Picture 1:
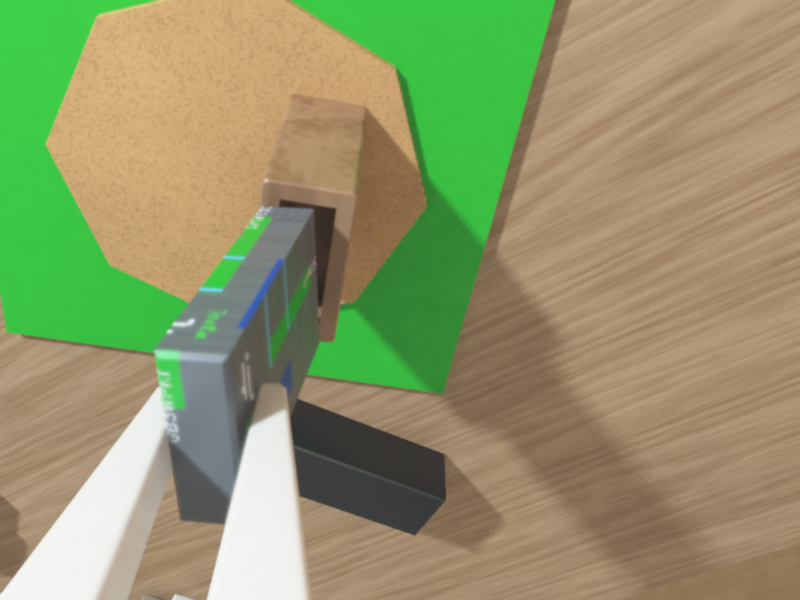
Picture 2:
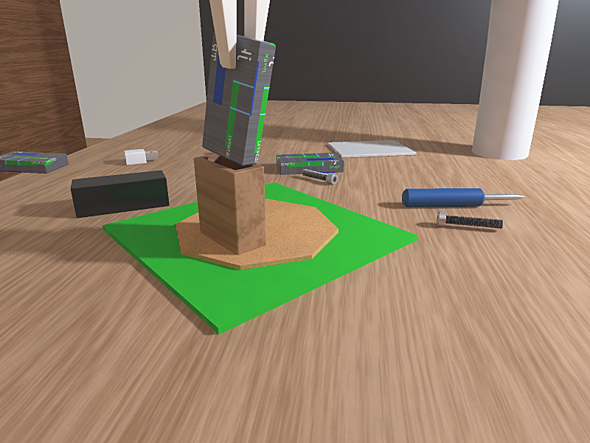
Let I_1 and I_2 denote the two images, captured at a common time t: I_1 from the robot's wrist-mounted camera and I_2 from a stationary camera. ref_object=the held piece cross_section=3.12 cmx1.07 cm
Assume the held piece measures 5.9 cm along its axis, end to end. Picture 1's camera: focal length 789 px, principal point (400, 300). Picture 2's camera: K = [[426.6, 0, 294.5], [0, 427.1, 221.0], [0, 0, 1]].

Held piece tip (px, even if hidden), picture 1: (292, 275)
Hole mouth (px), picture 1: (300, 267)
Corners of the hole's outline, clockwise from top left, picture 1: (279, 199), (336, 208), (318, 329), (267, 321)
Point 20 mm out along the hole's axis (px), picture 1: (288, 325)
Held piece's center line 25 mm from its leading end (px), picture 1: (261, 333)
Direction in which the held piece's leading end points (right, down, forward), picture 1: [0.11, -0.45, 0.88]
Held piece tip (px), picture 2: (229, 155)
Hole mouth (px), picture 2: (227, 161)
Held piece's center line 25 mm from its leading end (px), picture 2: (235, 108)
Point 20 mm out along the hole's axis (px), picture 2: (225, 123)
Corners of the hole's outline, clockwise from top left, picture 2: (202, 157), (220, 154), (254, 166), (235, 170)
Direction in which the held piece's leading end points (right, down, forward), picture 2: [-0.19, 0.89, 0.41]
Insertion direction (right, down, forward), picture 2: [0.00, 0.92, 0.39]
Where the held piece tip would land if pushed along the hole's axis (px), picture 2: (229, 161)
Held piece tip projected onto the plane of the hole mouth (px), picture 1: (294, 267)

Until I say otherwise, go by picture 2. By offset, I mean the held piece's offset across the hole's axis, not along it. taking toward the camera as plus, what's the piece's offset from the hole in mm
-0.8 mm

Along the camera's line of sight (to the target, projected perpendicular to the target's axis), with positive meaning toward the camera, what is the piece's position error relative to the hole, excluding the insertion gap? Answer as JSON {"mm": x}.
{"mm": -0.8}

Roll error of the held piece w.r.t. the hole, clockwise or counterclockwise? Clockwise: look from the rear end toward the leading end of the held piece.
Counterclockwise

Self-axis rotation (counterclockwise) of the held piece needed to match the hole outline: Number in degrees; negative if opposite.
-10

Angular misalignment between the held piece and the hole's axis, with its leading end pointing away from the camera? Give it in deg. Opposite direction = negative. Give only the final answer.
3

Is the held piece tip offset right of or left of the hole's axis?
Right

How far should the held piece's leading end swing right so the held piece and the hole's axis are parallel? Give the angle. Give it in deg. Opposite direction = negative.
10

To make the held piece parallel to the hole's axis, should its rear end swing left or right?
Left
